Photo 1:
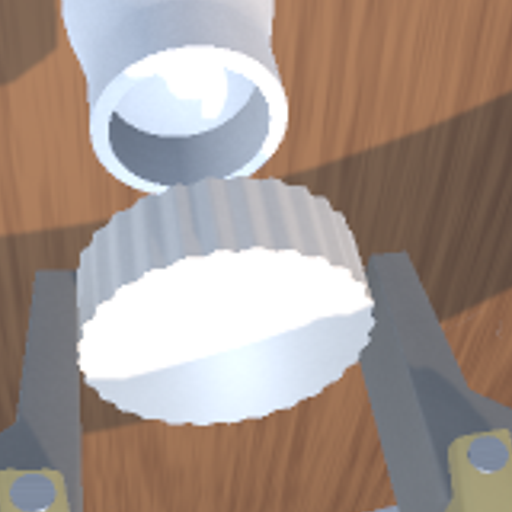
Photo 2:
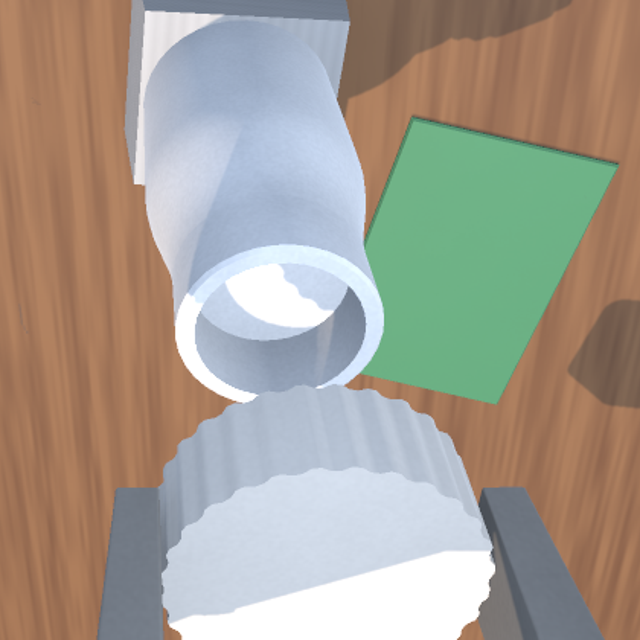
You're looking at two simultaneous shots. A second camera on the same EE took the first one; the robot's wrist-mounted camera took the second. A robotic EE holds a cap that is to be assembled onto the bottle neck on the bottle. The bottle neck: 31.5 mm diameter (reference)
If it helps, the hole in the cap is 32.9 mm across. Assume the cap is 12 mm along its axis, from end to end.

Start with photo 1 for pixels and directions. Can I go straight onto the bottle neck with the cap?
Yes. It's lined up and straight, so slide it straight on.
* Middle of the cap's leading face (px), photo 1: (216, 276)
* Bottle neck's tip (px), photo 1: (190, 128)
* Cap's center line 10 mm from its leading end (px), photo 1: (225, 334)
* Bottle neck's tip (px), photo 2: (280, 332)
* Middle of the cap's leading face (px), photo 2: (310, 498)
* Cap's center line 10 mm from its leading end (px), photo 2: (323, 570)
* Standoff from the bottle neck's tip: 31 mm
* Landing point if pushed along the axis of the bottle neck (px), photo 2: (278, 332)
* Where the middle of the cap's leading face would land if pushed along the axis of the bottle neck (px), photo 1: (191, 128)
